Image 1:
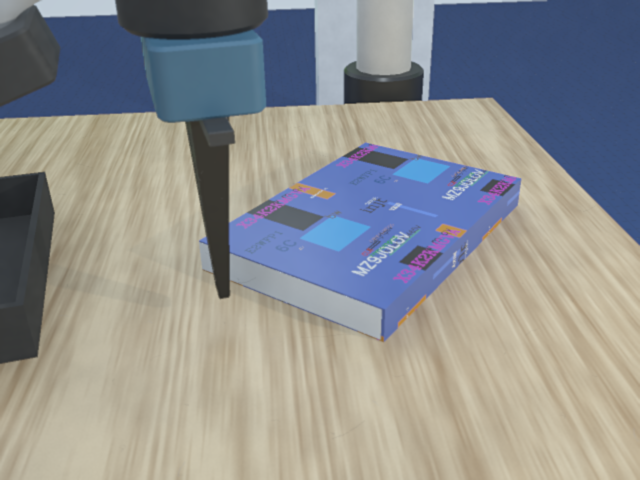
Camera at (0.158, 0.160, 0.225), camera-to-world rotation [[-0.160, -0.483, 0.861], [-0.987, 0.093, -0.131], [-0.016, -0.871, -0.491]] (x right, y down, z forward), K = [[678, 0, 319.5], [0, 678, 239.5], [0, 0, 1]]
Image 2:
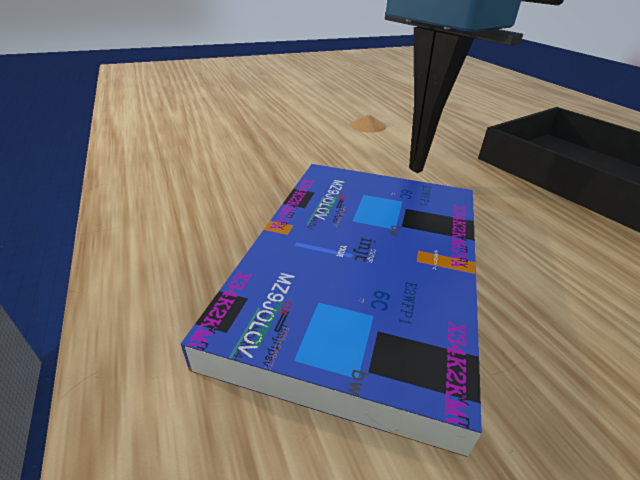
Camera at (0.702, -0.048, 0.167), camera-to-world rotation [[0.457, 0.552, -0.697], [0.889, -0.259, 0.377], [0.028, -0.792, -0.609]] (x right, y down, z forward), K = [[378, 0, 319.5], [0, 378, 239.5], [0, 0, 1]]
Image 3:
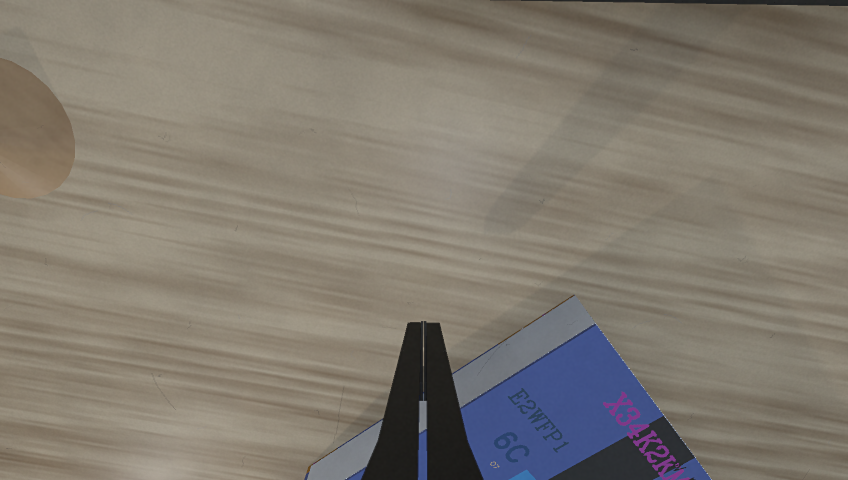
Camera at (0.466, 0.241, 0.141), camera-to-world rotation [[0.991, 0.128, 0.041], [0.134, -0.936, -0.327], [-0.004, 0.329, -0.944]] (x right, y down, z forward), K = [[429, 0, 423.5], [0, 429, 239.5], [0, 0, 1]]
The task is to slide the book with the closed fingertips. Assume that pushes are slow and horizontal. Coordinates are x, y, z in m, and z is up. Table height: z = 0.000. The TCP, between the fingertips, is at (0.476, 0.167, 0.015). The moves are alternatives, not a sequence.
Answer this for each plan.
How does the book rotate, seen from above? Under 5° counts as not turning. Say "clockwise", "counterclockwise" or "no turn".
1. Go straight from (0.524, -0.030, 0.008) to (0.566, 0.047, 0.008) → counterclockwise
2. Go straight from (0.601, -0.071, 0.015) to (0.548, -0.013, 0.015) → clockwise
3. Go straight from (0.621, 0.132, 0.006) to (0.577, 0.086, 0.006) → no turn
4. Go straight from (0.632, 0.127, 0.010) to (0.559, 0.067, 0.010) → no turn
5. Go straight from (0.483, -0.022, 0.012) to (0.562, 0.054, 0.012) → counterclockwise
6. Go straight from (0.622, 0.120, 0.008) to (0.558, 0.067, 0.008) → no turn
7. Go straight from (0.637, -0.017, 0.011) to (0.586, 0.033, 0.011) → no turn
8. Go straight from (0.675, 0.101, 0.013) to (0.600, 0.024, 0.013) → clockwise
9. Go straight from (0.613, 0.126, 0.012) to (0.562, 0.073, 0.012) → no turn
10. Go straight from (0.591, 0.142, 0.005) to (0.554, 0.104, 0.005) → counterclockwise
